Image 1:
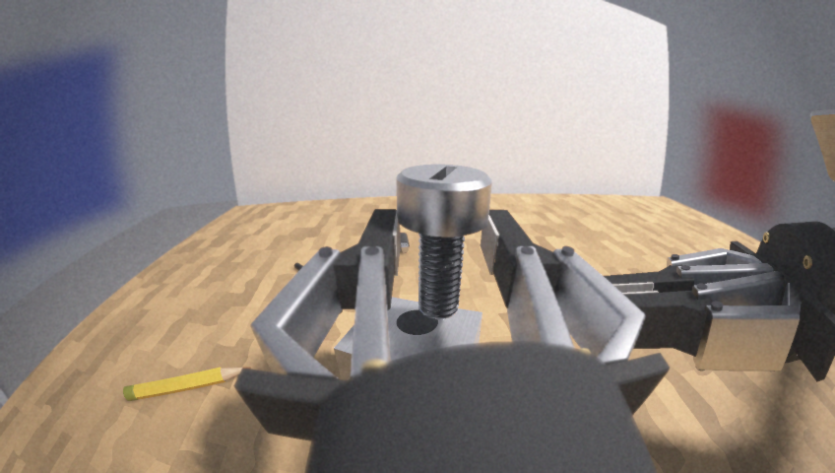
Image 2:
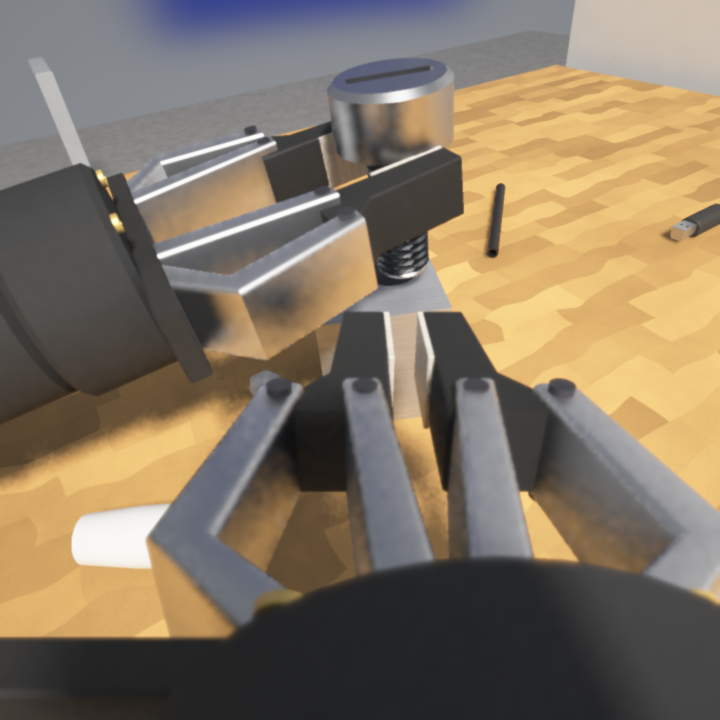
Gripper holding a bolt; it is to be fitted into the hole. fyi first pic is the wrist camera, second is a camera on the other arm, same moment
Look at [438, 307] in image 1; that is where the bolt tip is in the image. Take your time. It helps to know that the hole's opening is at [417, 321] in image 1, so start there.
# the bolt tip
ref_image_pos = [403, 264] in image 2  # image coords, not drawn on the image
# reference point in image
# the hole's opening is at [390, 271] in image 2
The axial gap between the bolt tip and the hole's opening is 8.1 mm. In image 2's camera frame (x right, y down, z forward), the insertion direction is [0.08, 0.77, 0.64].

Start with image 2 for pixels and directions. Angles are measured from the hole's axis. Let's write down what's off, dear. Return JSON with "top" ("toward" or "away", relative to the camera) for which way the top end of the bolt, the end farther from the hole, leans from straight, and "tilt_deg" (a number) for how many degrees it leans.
{"top": "toward", "tilt_deg": 3}
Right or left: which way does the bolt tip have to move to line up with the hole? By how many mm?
Left, 5.1 mm
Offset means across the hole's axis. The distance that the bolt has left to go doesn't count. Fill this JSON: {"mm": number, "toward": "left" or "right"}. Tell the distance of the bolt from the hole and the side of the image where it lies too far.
{"mm": 5.1, "toward": "right"}
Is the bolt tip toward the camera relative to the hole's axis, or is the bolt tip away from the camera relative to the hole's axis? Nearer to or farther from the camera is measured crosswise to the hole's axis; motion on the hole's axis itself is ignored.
Toward
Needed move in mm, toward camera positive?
-9.1 mm
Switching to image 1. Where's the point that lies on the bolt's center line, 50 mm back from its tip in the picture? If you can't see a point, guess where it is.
[443, 210]
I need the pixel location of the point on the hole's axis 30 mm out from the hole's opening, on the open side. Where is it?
[416, 269]
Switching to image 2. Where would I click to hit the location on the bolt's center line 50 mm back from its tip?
[393, 130]
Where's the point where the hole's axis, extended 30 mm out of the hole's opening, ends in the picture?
[387, 200]
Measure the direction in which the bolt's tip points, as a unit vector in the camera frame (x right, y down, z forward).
[0.12, 0.73, 0.67]
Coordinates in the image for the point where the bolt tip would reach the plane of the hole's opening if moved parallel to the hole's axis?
[404, 283]
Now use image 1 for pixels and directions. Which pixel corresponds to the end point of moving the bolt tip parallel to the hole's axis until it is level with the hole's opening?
[438, 321]
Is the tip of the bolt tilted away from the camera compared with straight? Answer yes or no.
yes
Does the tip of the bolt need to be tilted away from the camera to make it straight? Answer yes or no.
no
